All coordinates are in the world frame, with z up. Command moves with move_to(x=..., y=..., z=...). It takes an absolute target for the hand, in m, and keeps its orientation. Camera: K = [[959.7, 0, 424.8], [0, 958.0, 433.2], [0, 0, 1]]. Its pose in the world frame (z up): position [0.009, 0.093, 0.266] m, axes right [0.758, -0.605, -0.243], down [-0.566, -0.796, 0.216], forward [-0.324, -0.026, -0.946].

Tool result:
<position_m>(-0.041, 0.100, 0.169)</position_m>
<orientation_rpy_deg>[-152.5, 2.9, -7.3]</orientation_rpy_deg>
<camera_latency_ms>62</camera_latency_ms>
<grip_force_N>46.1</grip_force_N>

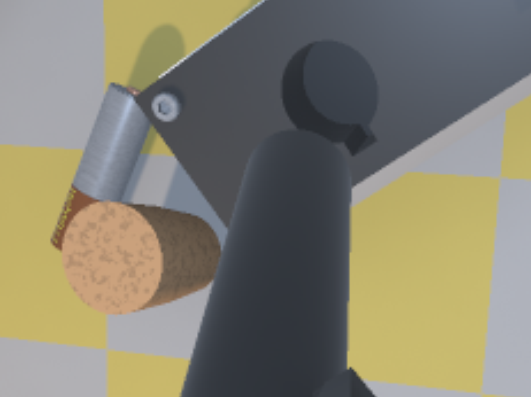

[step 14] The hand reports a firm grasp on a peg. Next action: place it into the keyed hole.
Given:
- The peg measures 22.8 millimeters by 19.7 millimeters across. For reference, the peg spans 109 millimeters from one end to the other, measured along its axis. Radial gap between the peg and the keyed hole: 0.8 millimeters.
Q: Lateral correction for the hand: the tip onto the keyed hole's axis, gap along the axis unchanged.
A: move_to(x=-0.035, y=0.108, z=0.172)
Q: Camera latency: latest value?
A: 62 ms
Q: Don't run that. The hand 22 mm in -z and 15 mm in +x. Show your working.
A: Now at (-0.041, 0.100, 0.169)
Move by (0.015, 0.000, -0.022)
x: -0.041 + 0.015 = -0.026
y: 0.100 + 0.000 = 0.100
z: 0.169 - 0.022 = 0.147
=> move_to(x=-0.026, y=0.100, z=0.147)
